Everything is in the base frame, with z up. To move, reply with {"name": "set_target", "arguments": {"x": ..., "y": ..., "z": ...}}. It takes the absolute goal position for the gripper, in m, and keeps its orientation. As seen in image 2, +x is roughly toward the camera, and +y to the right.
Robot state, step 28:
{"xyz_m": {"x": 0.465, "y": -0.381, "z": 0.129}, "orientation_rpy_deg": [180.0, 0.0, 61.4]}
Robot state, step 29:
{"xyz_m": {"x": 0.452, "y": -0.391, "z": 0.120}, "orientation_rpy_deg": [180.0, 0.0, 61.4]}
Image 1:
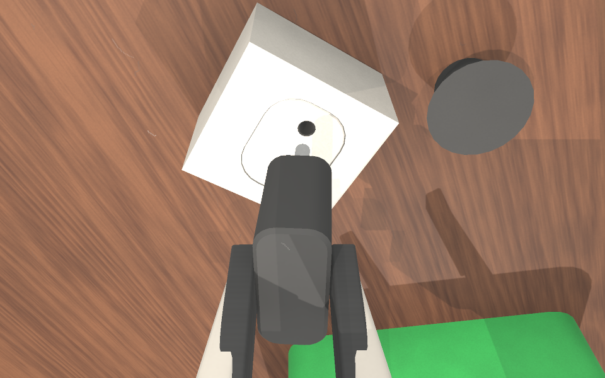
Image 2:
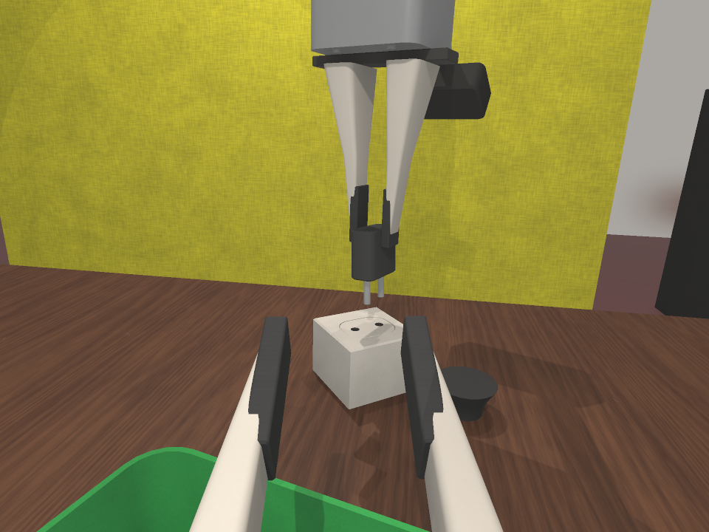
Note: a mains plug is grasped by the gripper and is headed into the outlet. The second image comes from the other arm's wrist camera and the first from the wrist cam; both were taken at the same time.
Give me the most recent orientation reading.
[180.0, 0.0, 61.4]
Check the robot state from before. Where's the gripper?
{"x": 0.452, "y": -0.391, "z": 0.120}
